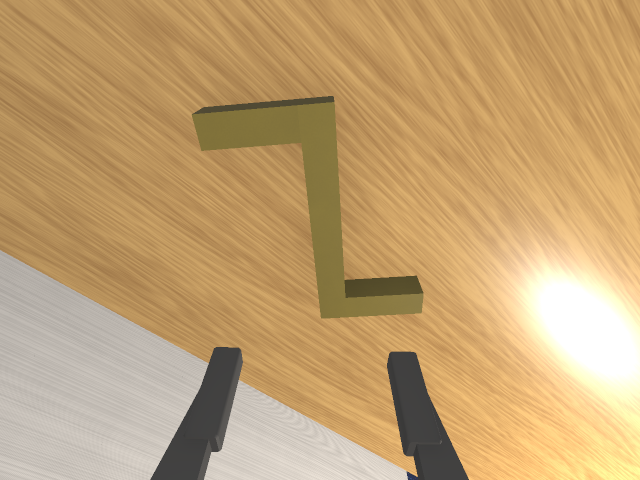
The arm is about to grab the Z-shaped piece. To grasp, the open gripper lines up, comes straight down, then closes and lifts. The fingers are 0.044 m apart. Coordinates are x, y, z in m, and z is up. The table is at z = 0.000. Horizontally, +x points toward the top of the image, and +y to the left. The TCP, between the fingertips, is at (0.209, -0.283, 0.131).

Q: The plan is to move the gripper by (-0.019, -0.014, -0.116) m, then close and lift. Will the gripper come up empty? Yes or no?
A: No

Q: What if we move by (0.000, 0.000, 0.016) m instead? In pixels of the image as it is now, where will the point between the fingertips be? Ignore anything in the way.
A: (313, 408)

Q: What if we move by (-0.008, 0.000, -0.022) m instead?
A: (316, 322)

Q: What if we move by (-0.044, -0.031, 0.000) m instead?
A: (399, 436)

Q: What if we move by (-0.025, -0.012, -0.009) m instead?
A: (348, 383)
